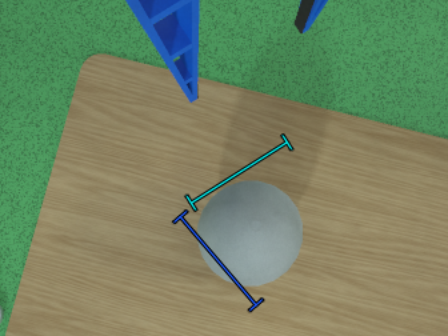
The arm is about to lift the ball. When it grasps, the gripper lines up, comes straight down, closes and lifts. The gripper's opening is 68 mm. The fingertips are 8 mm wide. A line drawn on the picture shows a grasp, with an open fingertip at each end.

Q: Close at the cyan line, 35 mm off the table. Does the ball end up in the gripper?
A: No
